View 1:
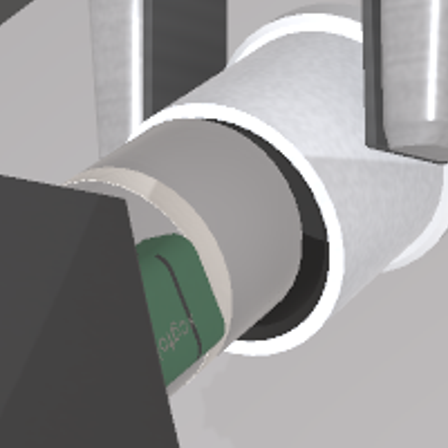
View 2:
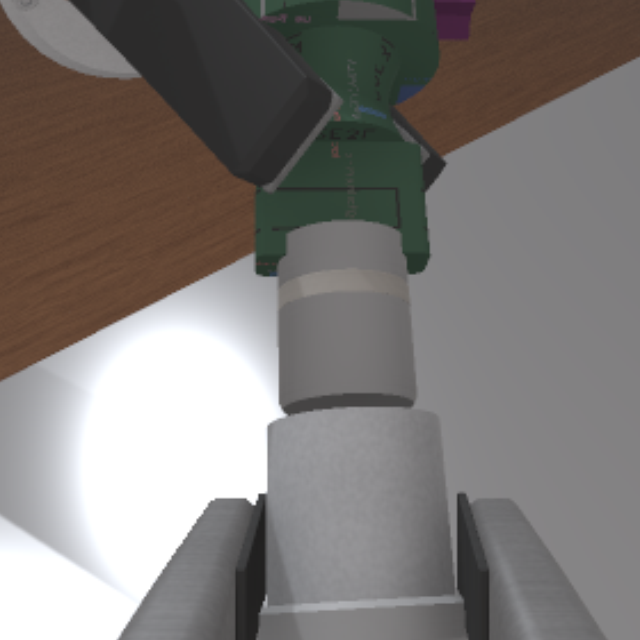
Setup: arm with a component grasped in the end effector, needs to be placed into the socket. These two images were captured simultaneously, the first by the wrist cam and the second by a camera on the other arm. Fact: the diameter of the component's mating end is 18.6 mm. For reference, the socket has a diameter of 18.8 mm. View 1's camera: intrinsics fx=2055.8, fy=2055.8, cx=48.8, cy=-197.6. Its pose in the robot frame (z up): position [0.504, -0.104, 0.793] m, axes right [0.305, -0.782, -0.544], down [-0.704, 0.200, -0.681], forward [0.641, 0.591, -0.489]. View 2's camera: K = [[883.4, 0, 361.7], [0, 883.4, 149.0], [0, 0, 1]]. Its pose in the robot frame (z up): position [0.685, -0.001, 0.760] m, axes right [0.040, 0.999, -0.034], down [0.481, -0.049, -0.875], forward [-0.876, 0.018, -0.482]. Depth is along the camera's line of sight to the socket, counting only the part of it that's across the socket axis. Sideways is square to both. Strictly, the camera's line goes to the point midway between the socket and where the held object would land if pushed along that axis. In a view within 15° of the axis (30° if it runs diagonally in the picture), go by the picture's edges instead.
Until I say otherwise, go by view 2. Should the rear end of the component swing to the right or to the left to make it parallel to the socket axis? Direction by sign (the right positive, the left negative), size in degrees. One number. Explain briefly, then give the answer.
Leading end at (348, 407)
50 mm back along its center line: (334, 88)
If it were straight, that would be at (334, 88)
The difference has a component of 0.0 px to the left
At about 6.26 px/mm, that's 0.0 / 6.26 = 0.0 mm
Its rear end leans asin(0.0 / 50) = 0° that way
So: 0
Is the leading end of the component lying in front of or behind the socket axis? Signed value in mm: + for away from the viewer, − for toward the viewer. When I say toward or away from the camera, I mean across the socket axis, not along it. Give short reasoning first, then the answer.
View 2: leading end at (348, 407), socket at (353, 424)
View 1: leading end at (211, 216), socket at (223, 230)
Let g be the gap along the axis, d the offset away from view 2's camera, and s the offset to the right in view 2
s ≈ -0.5 mm
In view 2 it looks 2.2 mm out along the axis: 0.98 g - 0.18 d = 2.2
In view 1 it looks -1.6 mm across the axis (down is positive): 0.9 d - 0.43 s = -1.6
Solving: g = 1.9 mm, d = -2.0 mm
So: -2.0
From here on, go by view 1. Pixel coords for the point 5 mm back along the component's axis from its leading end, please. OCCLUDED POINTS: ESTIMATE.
(182, 237)
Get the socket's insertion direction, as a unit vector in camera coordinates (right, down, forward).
[0.56, -0.21, 0.80]
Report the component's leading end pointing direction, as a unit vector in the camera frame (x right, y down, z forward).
[0.56, -0.21, 0.80]
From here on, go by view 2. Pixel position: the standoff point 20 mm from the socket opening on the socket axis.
(346, 283)
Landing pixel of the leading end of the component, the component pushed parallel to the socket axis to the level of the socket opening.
(349, 422)
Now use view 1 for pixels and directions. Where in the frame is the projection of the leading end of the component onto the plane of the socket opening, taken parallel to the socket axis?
(221, 208)
